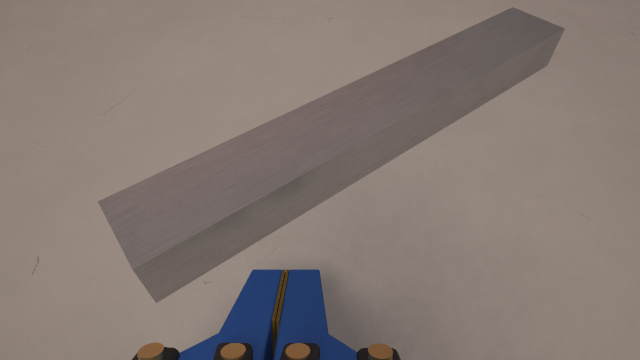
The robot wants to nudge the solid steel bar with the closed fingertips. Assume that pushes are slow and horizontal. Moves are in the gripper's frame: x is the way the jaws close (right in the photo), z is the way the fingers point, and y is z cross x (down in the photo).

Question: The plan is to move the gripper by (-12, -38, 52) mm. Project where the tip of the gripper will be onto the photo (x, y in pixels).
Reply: (265, 145)

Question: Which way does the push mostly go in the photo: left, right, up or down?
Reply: up

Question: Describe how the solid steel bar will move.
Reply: It slides, and turns clockwise by about 15° (seen from above).
